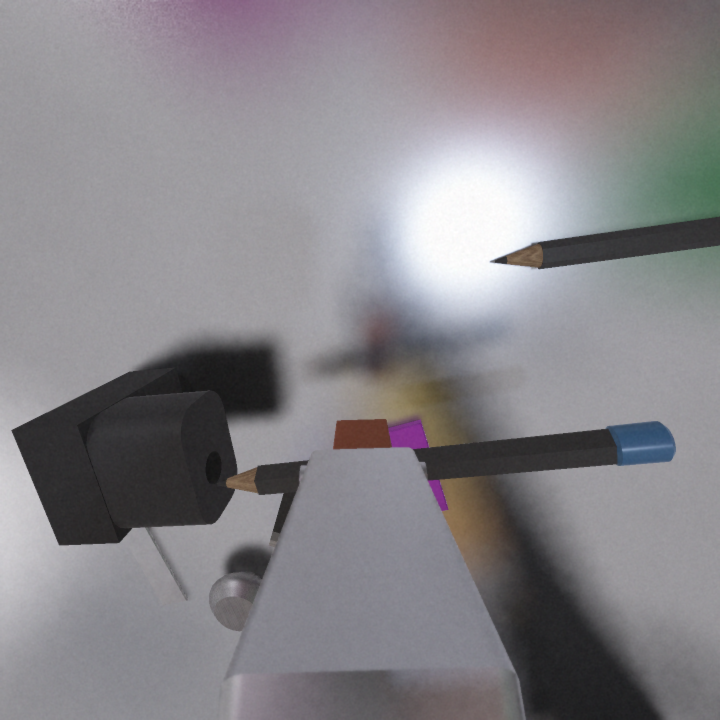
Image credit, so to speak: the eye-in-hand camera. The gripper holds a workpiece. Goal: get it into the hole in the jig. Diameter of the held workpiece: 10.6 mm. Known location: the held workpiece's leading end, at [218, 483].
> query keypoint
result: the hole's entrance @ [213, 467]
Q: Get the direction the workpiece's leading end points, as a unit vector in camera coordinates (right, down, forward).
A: [-0.96, 0.16, 0.22]
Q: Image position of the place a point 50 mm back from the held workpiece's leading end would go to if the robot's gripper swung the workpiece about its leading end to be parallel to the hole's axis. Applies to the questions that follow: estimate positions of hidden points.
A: [364, 475]
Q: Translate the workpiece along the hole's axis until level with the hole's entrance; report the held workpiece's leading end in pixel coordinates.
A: [196, 485]
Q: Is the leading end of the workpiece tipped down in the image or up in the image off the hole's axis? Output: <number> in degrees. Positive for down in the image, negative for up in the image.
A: 2
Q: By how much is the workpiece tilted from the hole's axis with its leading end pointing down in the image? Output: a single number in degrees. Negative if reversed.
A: 2
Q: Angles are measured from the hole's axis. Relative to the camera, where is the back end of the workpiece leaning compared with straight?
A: Toward the camera
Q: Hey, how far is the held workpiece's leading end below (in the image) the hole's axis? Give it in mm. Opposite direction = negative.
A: 6
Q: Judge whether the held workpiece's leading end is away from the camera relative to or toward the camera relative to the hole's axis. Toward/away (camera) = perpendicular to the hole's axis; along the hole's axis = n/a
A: Toward
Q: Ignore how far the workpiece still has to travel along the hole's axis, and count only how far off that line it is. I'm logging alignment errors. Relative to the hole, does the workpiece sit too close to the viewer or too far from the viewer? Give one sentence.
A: It sits too close to the viewer.
